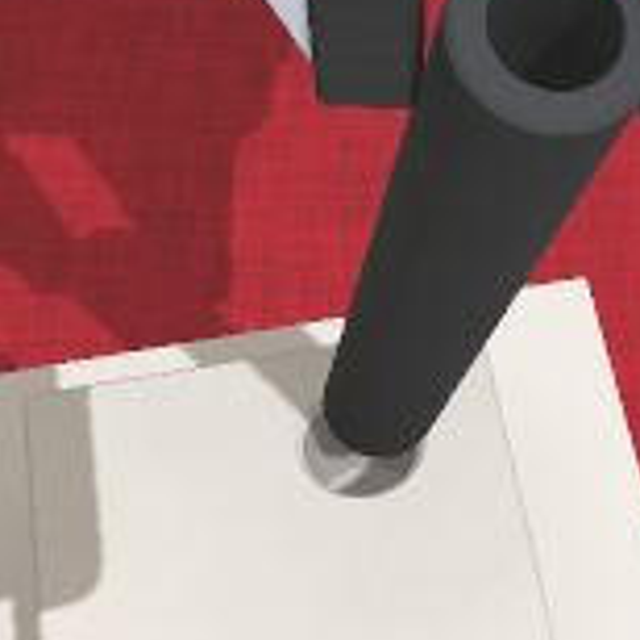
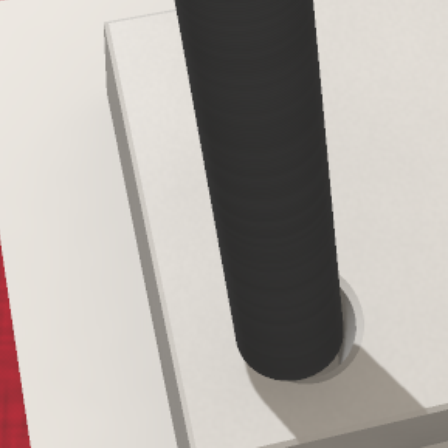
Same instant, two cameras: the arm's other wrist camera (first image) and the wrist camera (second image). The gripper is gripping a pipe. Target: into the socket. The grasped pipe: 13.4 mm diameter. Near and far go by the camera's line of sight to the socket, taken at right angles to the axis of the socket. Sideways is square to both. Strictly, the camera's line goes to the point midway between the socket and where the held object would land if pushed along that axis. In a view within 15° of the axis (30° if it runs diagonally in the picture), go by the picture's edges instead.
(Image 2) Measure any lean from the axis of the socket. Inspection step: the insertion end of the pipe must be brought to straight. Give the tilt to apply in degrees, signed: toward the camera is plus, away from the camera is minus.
-13°

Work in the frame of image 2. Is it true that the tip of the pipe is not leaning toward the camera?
No

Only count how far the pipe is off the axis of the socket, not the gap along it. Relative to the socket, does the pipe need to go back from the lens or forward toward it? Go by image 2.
Back from the lens, 3 mm.

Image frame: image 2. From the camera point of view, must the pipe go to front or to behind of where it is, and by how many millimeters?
To behind, 3 mm

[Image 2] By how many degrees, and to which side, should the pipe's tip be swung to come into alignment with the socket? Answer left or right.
14 degrees, left

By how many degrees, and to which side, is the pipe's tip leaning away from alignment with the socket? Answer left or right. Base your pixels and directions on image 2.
14 degrees, right

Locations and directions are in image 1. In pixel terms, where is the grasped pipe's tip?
x=380, y=401

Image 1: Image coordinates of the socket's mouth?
x=360, y=439

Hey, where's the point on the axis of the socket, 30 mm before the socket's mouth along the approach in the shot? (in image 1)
x=346, y=300

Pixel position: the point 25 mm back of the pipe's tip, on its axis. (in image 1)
x=403, y=351

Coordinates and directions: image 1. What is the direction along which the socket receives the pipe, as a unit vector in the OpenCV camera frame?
[-0.05, 0.55, 0.84]

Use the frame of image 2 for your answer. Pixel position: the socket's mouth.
x=303, y=321

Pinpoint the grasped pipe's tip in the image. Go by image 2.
x=289, y=331

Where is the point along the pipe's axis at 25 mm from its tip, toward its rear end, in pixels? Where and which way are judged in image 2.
x=272, y=207

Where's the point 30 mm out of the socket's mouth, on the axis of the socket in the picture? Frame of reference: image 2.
x=330, y=246

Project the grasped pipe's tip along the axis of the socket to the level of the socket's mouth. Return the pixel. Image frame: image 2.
x=286, y=341

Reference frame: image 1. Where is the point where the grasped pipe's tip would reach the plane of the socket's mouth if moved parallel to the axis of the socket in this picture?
x=381, y=421
